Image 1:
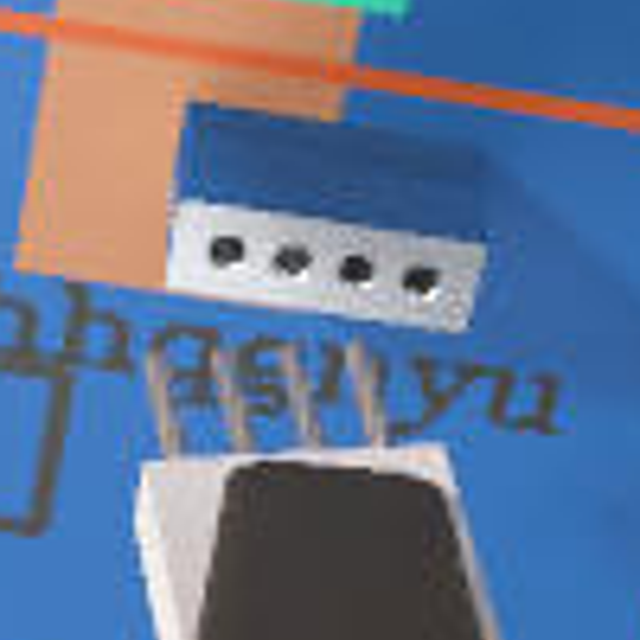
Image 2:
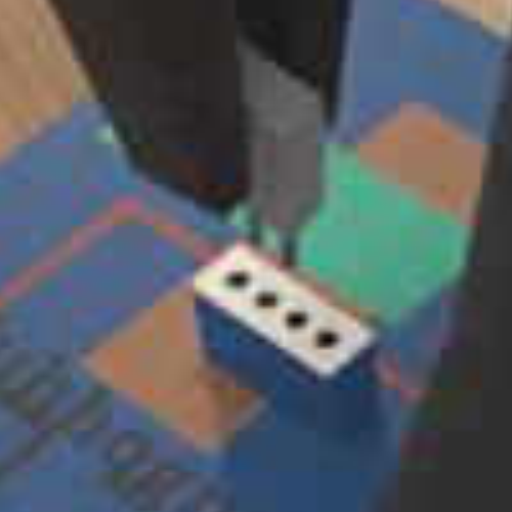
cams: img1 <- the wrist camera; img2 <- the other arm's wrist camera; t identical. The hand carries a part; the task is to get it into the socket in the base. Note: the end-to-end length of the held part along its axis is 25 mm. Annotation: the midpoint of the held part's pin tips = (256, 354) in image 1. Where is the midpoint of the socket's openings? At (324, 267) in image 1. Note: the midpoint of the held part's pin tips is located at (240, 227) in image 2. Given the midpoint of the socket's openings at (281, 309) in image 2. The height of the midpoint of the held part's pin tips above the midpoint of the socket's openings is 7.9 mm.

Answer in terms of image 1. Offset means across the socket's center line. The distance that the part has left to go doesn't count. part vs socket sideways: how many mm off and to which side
4 mm, left
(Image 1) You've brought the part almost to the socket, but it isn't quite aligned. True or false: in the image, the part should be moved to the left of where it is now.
False
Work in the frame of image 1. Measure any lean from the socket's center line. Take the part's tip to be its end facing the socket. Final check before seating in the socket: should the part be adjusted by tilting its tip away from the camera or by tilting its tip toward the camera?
It should be adjusted by tilting its tip 9° away from the camera.
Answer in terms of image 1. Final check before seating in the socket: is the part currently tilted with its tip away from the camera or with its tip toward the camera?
It is tilted with its tip 9° toward the camera.
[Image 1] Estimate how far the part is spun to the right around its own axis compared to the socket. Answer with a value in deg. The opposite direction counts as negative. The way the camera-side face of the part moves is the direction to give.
-3
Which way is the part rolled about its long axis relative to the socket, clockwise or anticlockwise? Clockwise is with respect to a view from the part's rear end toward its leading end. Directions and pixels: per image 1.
anticlockwise
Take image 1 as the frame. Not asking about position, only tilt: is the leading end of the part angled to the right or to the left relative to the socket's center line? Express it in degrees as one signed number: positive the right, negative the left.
-11
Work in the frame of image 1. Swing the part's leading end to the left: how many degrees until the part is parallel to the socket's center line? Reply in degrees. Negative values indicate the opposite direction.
-11
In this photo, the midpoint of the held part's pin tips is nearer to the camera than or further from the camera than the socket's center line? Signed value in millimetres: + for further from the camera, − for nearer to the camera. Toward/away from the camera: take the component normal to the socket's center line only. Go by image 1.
0
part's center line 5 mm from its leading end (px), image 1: (274, 426)
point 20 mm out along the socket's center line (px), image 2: (258, 140)
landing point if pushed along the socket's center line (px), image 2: (249, 292)
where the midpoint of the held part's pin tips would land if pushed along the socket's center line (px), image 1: (258, 262)
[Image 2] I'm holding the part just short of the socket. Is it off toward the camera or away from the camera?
It's off away from the camera.
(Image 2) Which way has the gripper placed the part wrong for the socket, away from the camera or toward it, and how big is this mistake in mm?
Away from the camera, 3 mm.
